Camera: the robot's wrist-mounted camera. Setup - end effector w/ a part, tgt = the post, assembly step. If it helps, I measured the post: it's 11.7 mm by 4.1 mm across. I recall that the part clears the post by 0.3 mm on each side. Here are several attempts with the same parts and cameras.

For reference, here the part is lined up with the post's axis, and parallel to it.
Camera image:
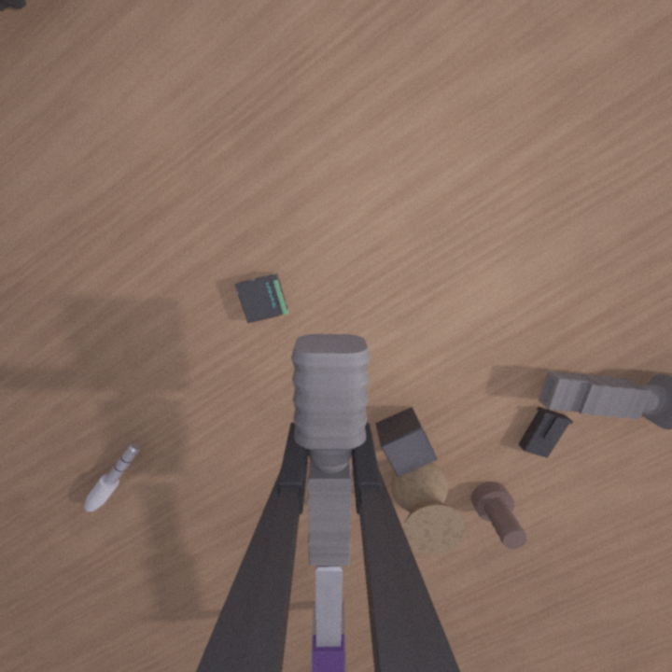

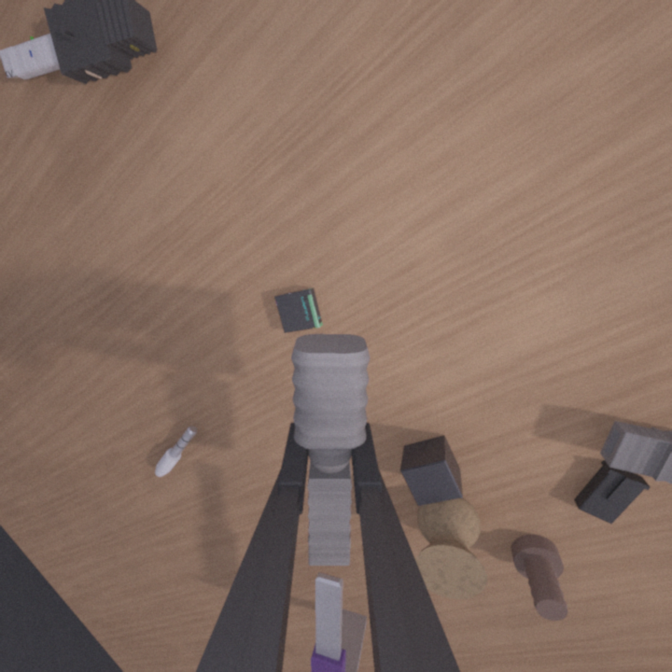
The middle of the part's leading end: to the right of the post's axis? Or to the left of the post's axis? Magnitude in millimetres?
0.0 mm
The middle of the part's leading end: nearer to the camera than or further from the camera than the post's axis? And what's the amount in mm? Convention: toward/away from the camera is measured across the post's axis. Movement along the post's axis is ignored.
0.0 mm
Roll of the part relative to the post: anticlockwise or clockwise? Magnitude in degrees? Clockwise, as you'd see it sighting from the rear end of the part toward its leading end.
anticlockwise, 17°
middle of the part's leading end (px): (329, 555)

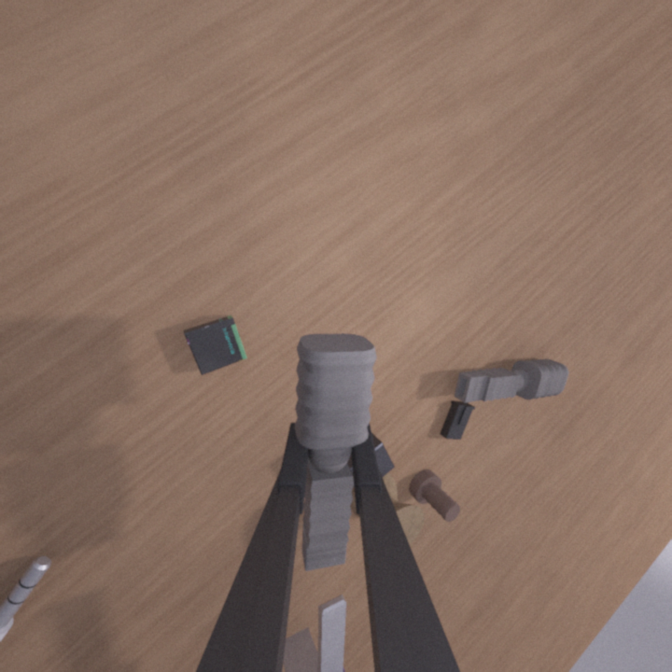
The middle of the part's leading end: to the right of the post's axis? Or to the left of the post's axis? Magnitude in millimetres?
left, 4.5 mm
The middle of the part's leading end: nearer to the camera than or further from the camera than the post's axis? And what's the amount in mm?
further, 3.5 mm
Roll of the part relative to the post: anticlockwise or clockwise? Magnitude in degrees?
clockwise, 12°
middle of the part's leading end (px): (323, 557)

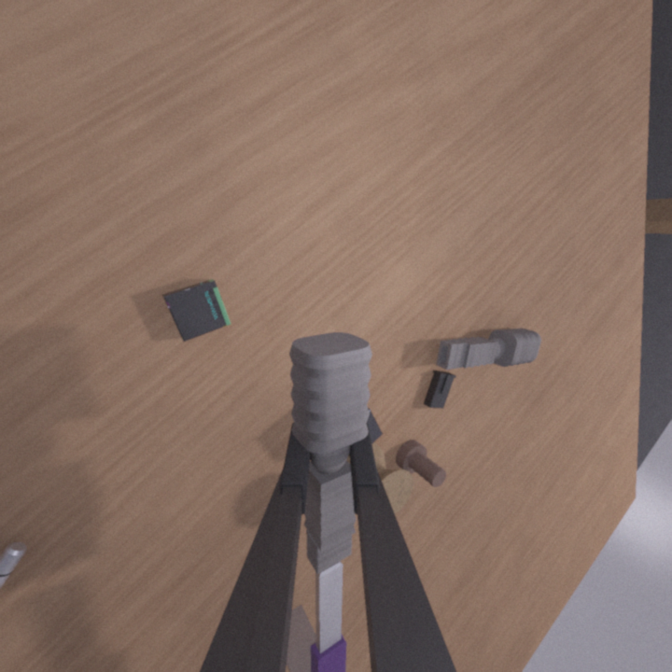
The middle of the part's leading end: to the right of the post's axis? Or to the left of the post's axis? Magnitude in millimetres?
0.0 mm
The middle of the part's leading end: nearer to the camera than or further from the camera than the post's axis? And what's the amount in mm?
0.0 mm
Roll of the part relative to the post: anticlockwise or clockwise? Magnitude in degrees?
anticlockwise, 1°
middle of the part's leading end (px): (329, 555)

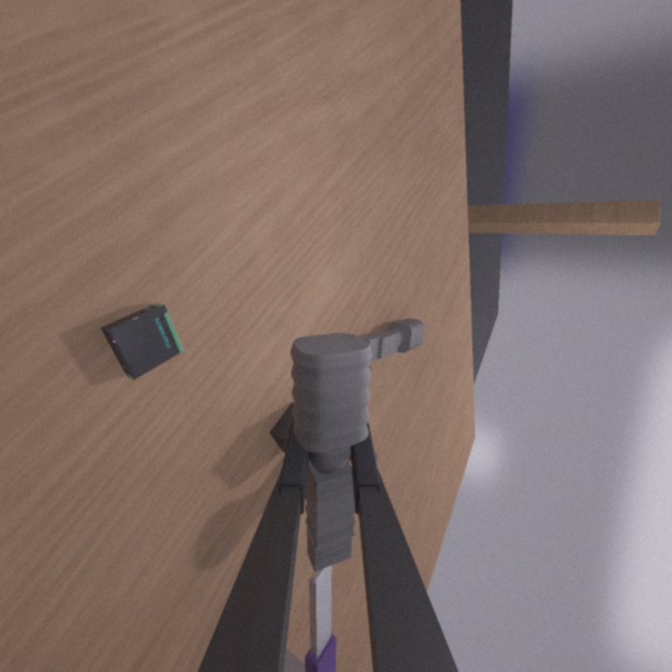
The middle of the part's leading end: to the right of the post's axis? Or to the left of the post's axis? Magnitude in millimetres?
right, 3.9 mm
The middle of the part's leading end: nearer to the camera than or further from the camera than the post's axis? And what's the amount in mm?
nearer, 2.5 mm
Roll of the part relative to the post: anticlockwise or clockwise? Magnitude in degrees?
clockwise, 33°
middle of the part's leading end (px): (329, 555)
